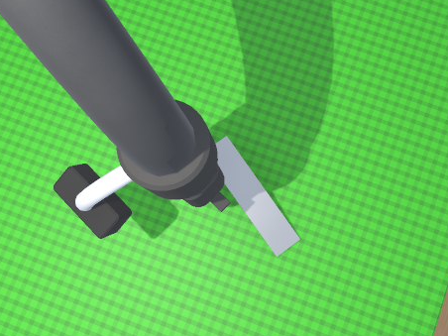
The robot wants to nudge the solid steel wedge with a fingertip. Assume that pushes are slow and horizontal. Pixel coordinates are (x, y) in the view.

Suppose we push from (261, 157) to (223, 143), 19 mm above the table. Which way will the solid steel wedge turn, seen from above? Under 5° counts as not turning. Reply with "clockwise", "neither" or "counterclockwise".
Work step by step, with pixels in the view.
In the view, it goes mostly left.
The center of mass is at (242, 183).
The push's line passes above the center of mass.
Pushing left, above the center of mass, turns it counterclockwise.
Answer: counterclockwise
